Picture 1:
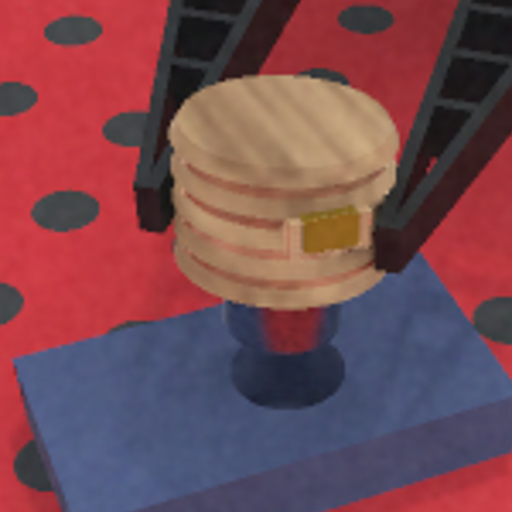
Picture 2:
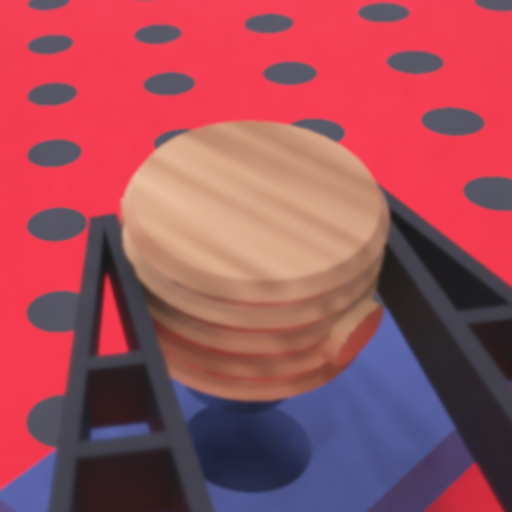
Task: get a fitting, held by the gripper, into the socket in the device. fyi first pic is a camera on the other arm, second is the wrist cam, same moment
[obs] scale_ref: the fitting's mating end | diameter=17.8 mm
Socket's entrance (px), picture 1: (287, 369)
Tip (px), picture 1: (282, 322)
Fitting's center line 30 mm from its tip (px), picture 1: (285, 139)
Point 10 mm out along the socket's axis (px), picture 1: (285, 322)
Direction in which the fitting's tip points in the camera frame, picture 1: [-0.07, 0.77, 0.63]
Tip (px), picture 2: (237, 365)
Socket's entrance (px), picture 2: (244, 444)
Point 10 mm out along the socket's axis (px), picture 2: (246, 394)
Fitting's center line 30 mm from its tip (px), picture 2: (251, 212)
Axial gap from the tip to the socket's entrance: 13 mm
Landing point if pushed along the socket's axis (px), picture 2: (235, 429)
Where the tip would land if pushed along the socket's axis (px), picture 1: (285, 383)

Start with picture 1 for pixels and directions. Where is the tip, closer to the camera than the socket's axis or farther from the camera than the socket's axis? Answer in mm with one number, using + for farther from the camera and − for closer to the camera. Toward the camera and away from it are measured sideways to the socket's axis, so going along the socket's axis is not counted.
-3

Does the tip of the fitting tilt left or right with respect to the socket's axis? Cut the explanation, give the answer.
Left

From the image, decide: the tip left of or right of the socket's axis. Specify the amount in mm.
0 mm

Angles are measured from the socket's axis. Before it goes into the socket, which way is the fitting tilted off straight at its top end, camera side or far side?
Far side

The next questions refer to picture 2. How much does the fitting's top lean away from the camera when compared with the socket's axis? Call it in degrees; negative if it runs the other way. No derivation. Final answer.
-8.5

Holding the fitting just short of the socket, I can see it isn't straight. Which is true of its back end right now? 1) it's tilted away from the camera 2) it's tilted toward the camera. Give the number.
2
